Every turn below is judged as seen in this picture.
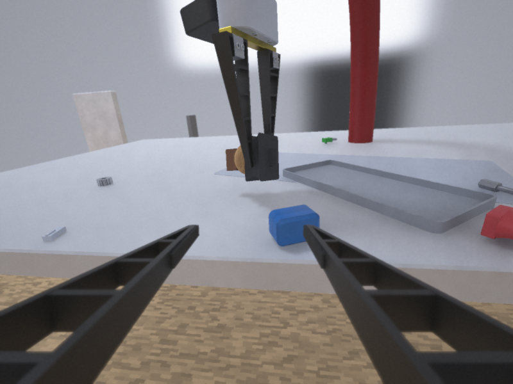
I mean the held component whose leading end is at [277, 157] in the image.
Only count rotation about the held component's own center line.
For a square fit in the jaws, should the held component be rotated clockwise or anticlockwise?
Anticlockwise
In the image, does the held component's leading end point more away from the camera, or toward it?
Toward
